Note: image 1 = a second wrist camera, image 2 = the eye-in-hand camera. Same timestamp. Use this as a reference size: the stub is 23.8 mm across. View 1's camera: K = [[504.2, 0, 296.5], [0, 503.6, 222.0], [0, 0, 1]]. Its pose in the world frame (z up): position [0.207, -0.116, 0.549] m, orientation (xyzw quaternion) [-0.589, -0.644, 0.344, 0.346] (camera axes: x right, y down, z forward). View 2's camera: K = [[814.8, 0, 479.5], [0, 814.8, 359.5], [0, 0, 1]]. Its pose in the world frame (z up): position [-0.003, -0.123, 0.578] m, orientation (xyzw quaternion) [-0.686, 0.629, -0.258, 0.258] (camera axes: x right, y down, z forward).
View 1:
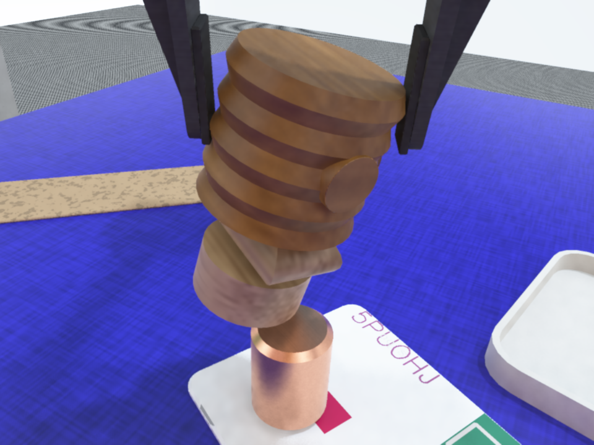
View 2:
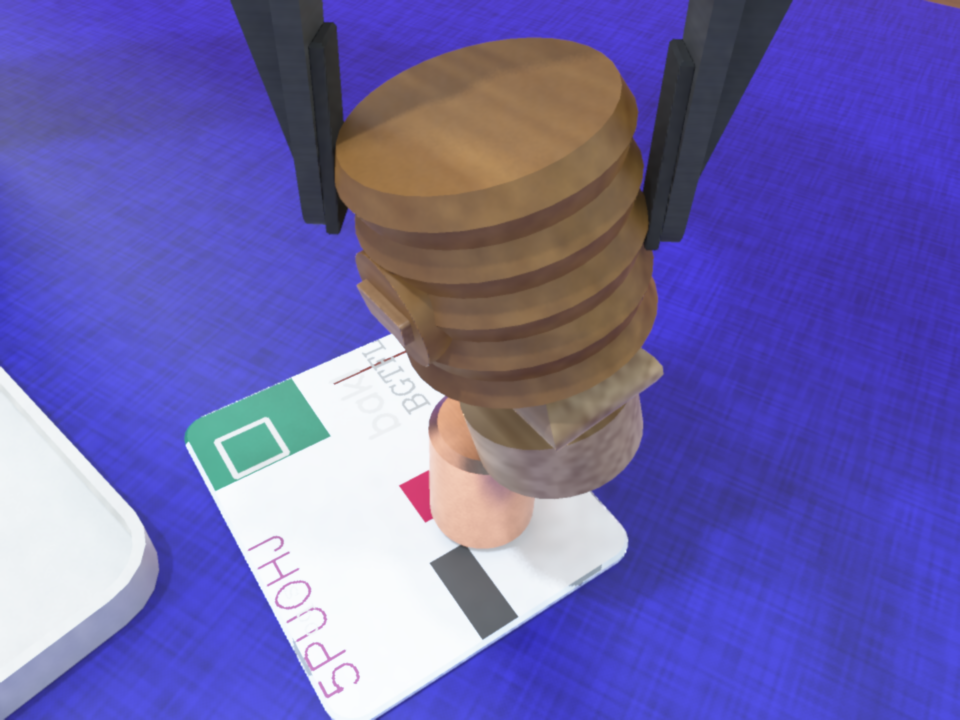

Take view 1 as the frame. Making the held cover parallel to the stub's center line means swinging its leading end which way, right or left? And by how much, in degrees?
15 deg right

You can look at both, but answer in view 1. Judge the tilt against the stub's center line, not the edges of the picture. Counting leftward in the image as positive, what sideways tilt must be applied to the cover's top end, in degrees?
15°

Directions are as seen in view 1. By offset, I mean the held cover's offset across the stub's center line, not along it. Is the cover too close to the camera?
No.

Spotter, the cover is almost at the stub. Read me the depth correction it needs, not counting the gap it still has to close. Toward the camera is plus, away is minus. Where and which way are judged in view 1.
+8.2 mm

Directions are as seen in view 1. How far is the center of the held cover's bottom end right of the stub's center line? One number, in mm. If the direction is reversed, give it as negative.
-13.1

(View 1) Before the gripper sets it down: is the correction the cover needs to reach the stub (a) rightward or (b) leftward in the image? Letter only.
a

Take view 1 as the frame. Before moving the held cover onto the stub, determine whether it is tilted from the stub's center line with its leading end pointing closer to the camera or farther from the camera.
Farther
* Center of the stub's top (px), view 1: (292, 326)
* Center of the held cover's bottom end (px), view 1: (247, 287)
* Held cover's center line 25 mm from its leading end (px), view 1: (270, 218)
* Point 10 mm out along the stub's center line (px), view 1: (293, 299)
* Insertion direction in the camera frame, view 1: [-0.04, 0.85, 0.52]
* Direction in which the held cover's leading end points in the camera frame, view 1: [-0.30, 0.80, 0.53]
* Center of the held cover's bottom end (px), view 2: (558, 429)
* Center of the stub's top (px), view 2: (486, 420)
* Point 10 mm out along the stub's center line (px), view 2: (488, 388)
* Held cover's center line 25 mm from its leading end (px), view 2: (534, 336)
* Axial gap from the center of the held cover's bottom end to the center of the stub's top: 7.6 mm
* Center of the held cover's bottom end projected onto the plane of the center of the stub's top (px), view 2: (554, 453)
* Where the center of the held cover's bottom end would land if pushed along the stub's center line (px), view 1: (247, 307)
